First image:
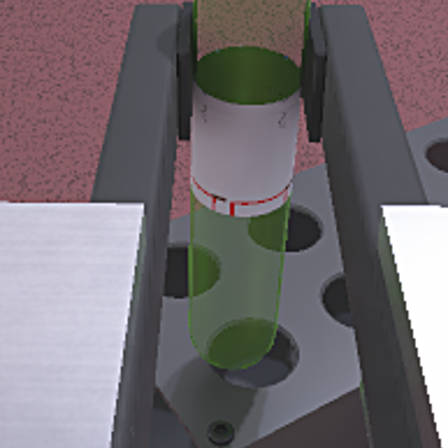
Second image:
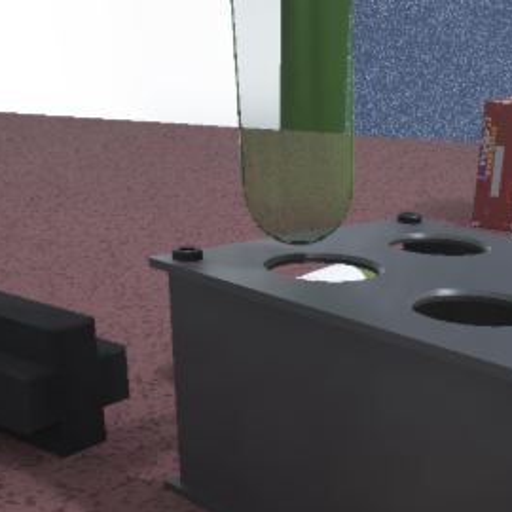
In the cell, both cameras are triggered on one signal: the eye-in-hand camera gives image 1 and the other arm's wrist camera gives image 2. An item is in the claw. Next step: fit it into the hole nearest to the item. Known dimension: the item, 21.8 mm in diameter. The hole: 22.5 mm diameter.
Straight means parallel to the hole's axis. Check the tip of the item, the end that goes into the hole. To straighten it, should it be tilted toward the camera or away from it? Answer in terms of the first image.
Toward the camera
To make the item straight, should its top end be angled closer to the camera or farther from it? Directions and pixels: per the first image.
It should be angled farther from the camera.
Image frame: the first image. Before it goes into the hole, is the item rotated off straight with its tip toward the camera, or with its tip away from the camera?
It's rotated with its tip away from the camera.
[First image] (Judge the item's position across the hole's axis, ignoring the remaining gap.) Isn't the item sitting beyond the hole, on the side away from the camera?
No
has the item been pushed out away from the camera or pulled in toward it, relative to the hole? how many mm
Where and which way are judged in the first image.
pulled in toward the camera, 4 mm
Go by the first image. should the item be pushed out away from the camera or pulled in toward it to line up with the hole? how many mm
pushed out away from the camera, 4 mm
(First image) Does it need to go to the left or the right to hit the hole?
right
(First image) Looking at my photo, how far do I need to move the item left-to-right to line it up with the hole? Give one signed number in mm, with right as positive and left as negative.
+5 mm
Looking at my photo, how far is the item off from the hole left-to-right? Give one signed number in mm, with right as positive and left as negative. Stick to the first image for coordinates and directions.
-5 mm
